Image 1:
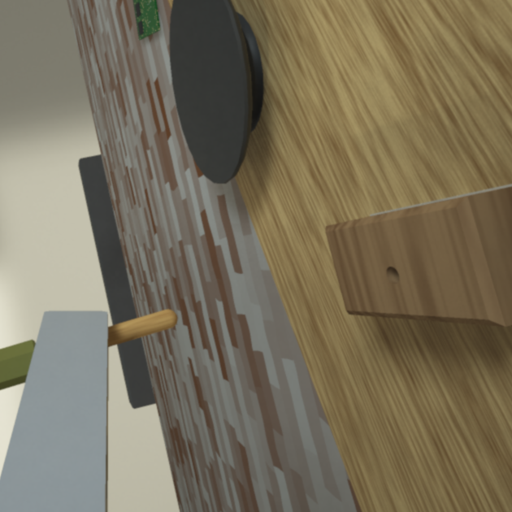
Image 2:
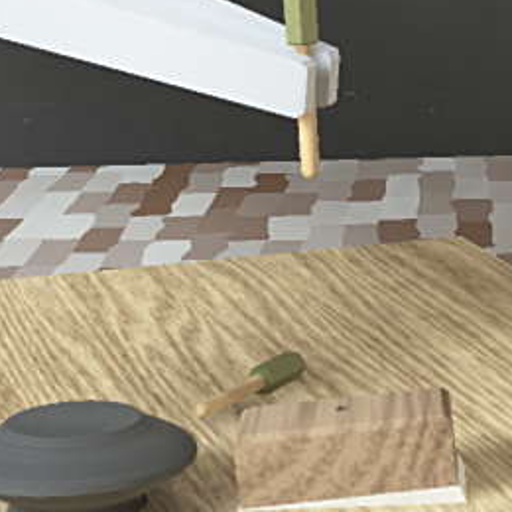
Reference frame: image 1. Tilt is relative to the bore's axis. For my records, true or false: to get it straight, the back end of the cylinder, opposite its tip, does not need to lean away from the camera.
True
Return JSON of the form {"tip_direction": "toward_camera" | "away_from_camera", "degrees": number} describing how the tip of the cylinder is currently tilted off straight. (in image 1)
{"tip_direction": "toward_camera", "degrees": 3}
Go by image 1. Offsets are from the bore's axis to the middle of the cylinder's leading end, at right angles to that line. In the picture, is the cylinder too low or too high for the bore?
It's too high in the picture.
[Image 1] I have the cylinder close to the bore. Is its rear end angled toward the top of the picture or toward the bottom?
Bottom
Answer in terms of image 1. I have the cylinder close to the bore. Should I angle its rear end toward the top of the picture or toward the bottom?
Top
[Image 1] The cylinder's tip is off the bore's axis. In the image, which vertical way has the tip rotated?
Up
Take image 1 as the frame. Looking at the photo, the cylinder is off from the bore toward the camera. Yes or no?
Yes
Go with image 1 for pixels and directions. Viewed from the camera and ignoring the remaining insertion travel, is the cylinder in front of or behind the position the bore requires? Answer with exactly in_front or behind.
in_front
